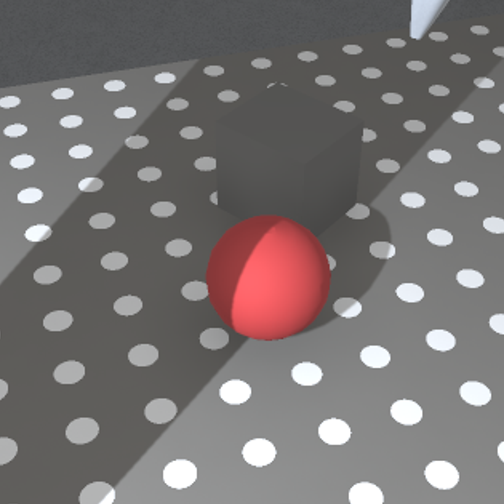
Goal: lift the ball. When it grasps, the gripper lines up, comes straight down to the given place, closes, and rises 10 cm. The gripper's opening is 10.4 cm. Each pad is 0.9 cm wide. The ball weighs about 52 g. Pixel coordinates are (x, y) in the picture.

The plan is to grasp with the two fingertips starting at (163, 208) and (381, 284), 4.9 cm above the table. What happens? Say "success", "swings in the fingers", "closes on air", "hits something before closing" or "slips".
slips
